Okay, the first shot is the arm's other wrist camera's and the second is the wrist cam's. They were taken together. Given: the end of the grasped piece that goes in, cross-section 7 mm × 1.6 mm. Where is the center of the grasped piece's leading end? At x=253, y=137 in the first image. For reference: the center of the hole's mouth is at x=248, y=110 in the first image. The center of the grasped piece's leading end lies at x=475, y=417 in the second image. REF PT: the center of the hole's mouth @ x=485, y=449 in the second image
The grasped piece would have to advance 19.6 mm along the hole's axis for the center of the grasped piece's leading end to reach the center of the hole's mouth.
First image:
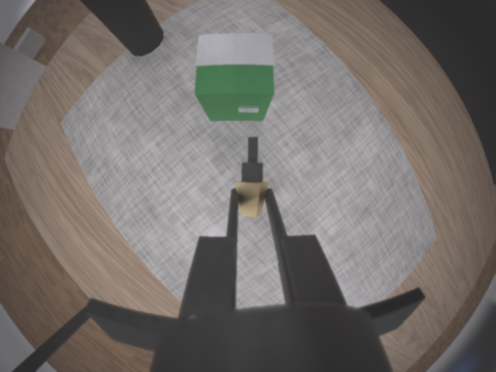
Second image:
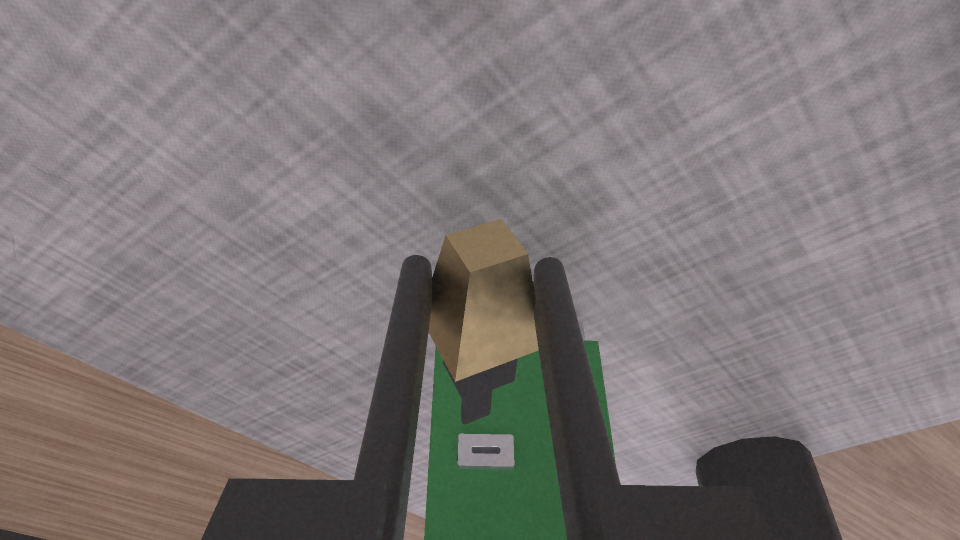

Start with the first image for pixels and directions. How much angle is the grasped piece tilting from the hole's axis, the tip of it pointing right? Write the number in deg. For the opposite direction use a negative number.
1
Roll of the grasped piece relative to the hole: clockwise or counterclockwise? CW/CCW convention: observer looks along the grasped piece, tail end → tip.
counterclockwise
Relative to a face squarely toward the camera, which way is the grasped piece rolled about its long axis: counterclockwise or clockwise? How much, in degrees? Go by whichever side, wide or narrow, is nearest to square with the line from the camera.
Hard to tell from this view: somewhere between 15° counterclockwise and 60° counterclockwise. I'd look again from closer, or from another side.
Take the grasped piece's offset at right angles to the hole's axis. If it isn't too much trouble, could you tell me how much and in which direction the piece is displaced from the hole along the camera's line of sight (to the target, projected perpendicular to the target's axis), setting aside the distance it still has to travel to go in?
1.5 mm toward the camera
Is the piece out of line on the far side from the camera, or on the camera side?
On the camera side, 1.5 mm.
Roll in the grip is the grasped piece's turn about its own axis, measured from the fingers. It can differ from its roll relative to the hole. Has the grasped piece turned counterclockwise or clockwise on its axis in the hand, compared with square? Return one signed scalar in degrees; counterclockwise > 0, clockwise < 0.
26
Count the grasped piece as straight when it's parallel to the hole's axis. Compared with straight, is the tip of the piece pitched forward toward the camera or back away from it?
The tip is pitched forward toward the camera.
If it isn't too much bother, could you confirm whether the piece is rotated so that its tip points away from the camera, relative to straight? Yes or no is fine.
No
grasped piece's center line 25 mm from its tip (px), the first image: x=252, y=174
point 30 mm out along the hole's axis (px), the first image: x=248, y=152
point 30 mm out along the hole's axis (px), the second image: x=490, y=386
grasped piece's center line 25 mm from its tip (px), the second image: x=479, y=348
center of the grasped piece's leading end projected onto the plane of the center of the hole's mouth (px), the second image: x=473, y=456
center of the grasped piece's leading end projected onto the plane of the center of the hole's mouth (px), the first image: x=252, y=109
